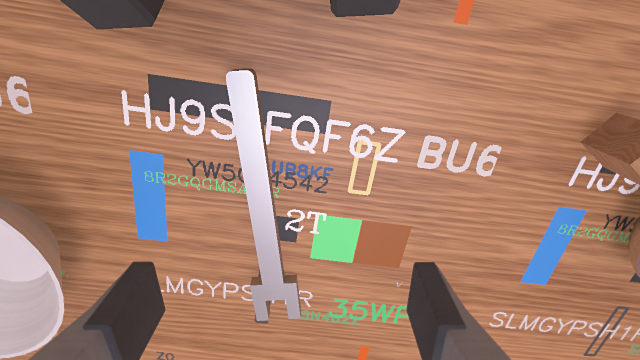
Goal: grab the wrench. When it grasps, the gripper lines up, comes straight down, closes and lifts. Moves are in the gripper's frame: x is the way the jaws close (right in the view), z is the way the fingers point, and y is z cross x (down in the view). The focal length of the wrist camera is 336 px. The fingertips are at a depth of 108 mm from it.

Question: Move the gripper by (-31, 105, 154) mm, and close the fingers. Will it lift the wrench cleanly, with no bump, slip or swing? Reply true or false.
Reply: true

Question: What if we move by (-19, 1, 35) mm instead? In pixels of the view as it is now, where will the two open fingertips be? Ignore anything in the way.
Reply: (149, 228) and (342, 229)

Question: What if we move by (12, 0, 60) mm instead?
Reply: (238, 198) and (403, 198)

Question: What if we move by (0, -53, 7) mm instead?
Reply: (133, 118) and (426, 120)
